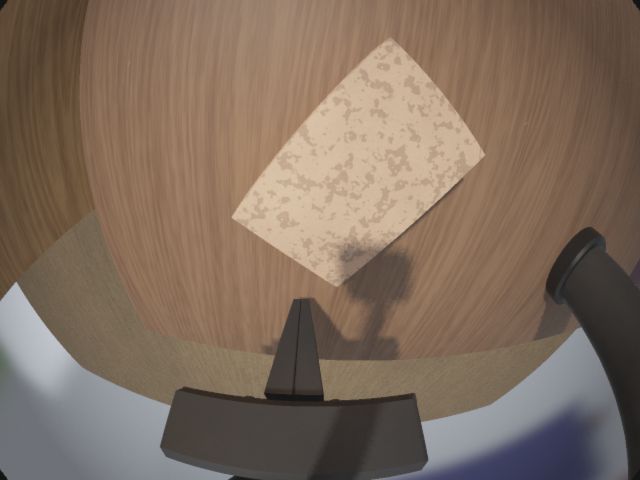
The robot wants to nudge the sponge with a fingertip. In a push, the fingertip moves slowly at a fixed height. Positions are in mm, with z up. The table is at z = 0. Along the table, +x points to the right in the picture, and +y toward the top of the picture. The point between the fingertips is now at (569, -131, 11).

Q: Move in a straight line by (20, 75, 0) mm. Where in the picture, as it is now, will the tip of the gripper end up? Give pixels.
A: (337, 192)

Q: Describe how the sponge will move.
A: It slides along with almost no turn.
